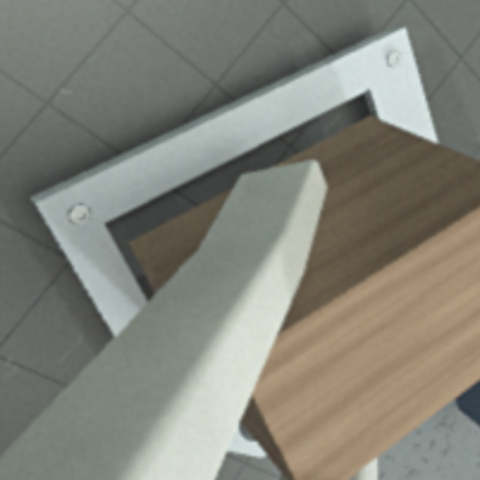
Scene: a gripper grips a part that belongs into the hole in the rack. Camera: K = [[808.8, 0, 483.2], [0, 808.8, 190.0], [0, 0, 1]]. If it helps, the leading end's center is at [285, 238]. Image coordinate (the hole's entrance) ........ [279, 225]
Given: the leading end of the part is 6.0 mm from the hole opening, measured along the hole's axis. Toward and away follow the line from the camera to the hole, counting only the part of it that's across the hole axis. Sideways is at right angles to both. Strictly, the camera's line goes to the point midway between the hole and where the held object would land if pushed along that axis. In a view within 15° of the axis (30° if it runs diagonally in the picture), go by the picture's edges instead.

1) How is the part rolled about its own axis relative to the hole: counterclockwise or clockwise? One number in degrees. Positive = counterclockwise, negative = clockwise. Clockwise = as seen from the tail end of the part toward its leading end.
0

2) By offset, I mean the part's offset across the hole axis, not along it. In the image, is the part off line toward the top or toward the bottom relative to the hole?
Toward the bottom

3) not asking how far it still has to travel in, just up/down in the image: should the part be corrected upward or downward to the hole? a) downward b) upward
b
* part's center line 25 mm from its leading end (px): [341, 279]
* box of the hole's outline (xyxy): [103, 88, 414, 369]
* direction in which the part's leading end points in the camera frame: [-0.62, -0.28, 0.73]
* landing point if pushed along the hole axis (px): [274, 229]
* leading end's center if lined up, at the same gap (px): [291, 234]
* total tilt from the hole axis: 0°
